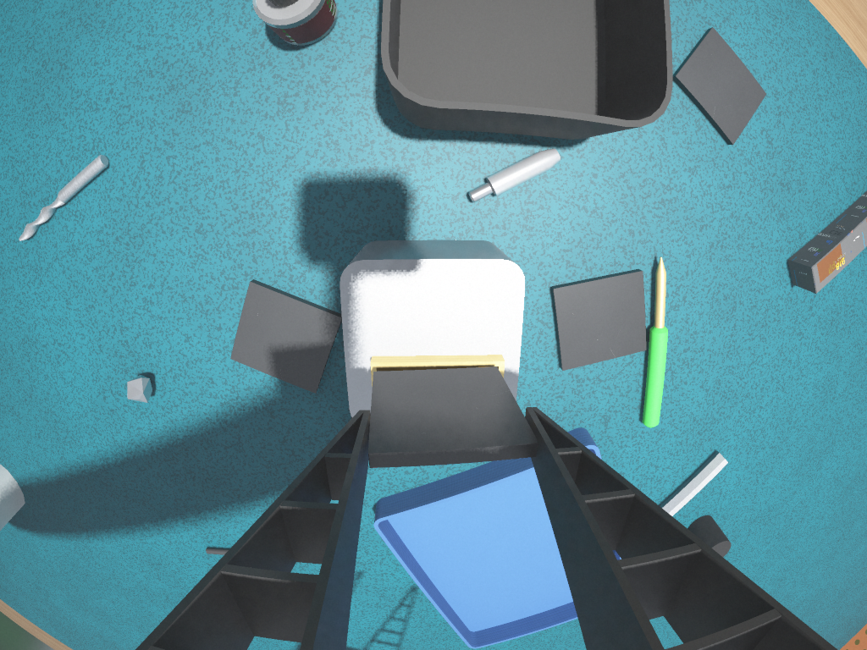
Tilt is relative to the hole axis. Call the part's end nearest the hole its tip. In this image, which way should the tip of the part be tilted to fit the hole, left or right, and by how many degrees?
Right, 3.9 degrees
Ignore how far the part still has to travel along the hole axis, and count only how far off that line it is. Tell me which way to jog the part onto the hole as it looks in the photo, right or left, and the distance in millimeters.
Right, 0.8 millimeters
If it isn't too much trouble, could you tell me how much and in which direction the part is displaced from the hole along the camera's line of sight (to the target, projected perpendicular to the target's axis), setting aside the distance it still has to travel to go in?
1.6 mm toward the camera
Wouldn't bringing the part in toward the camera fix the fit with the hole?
No
